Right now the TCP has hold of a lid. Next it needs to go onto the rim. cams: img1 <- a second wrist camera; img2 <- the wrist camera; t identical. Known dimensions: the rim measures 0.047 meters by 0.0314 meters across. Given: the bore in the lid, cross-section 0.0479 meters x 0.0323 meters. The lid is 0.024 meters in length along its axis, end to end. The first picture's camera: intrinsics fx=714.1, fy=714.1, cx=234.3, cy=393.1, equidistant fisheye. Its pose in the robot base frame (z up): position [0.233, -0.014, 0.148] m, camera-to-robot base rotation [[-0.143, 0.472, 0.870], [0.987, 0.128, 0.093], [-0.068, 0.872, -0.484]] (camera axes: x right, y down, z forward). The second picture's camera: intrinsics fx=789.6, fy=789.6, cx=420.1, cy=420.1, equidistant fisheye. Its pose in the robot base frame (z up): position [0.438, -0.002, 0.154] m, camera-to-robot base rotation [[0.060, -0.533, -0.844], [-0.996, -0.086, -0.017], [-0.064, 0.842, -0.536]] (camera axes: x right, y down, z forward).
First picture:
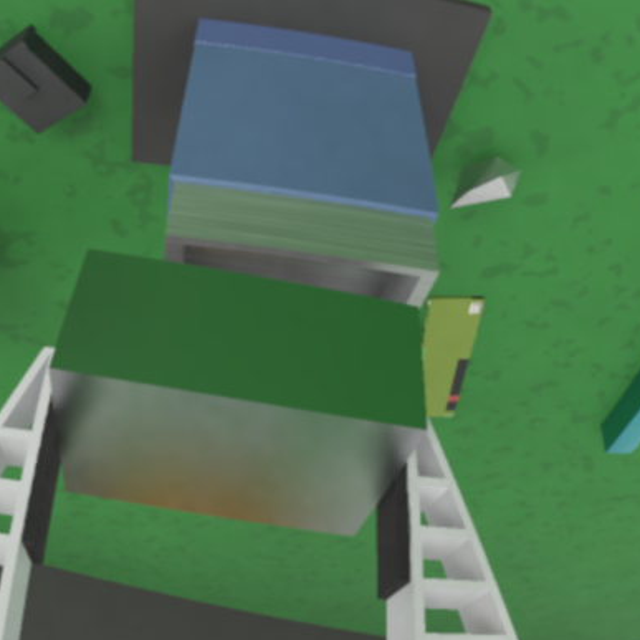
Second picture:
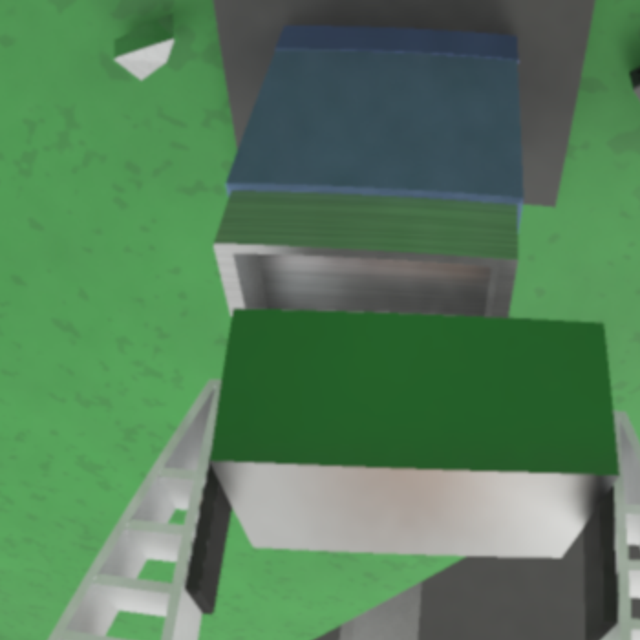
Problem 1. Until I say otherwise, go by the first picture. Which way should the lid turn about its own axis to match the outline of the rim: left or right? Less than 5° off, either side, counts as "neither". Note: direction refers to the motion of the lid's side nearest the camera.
neither
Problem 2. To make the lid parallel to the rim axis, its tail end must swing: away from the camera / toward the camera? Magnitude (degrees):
away, 6°
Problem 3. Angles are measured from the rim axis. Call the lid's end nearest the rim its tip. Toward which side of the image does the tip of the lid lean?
Right
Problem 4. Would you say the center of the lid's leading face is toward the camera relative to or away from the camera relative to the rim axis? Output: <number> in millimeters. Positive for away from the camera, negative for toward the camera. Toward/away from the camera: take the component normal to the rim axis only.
-2.2
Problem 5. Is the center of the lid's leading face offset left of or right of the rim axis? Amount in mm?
left, 8.7 mm
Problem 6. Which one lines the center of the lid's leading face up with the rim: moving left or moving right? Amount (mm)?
right, 8.7 mm
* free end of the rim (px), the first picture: [289, 306]
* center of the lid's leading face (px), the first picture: [238, 347]
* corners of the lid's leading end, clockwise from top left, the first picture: [88, 247], [418, 304], [355, 427], [92, 384]
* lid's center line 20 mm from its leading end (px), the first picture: [226, 446]
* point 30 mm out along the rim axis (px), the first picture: [284, 456]
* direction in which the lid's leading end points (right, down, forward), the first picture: [0.10, -0.81, 0.58]
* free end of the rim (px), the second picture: [366, 316]
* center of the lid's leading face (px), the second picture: [414, 377]
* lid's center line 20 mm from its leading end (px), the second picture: [411, 495]
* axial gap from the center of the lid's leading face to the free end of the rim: 11.0 mm
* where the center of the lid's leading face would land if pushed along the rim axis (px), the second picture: [419, 323]
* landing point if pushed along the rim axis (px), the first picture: [242, 296]
